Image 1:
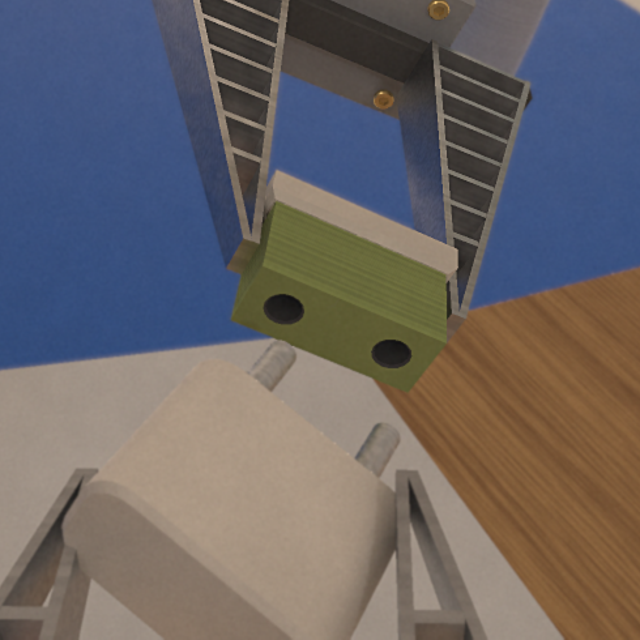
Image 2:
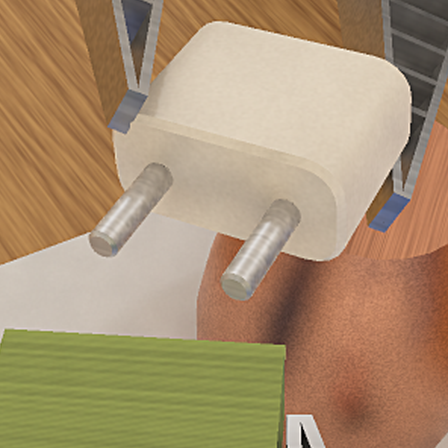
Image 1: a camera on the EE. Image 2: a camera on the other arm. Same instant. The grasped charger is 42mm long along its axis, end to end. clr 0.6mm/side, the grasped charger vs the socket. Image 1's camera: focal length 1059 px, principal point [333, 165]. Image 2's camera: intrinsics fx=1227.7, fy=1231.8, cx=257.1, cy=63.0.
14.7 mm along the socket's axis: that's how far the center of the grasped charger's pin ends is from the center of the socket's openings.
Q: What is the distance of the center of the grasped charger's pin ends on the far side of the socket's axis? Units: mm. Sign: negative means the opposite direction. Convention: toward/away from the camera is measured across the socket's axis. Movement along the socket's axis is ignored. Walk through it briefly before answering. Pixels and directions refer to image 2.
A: Image 2: tip at [166, 267], socket at [147, 373]
Image 1: tip at [335, 391], socket at [338, 332]
Let g be the gap along the axis, d the offset away from image 2's camera, and s the offset to the right in image 2
s ≈ -0.2 mm
In image 2 it looks 12.9 mm out along the axis: 0.79 g - 0.61 d = 12.9
In image 1 it looks 8.6 mm out along the axis: 0.69 g + 0.71 d - 0.14 s = 8.6
Solving: g = 14.7 mm, d = -2.2 mm
=> -2.2

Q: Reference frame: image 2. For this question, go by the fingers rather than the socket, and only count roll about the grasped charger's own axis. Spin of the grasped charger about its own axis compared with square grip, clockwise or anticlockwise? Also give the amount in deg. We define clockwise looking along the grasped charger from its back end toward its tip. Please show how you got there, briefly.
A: Across its tip, its midline runs from [87, 242] to [249, 294]
Square in the fingers, that would run from [92, 210] to [239, 325]
So it's rolled about 31° clockwise
=> clockwise, 31 degrees

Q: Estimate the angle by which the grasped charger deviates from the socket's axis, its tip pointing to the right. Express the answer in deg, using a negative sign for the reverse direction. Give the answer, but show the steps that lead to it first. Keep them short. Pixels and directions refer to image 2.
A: Tip at [166, 267]
30 mm back along its center line: [268, 130]
If it were straight, that would be at [195, 114]
The difference has a component of 74.4 px to the right
At about 6.98 px/mm, that's 74.4 / 6.98 = 10.7 mm
Its back end leans asin(10.7 / 30) = 21° that way, so its tip points to the left
=> -21
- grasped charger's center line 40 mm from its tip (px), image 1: [195, 593]
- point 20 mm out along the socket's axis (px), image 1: [327, 429]
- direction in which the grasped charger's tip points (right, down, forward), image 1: [0.40, -0.40, 0.82]
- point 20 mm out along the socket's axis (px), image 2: [171, 249]
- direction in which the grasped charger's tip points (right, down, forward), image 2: [-0.43, 0.53, -0.73]
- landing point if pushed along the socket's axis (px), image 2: [148, 361]
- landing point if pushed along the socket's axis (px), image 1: [343, 322]

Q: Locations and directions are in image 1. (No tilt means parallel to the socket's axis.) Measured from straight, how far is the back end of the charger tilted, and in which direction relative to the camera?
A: 7°, toward the camera

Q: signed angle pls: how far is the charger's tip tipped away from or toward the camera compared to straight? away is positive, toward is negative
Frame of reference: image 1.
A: +7°
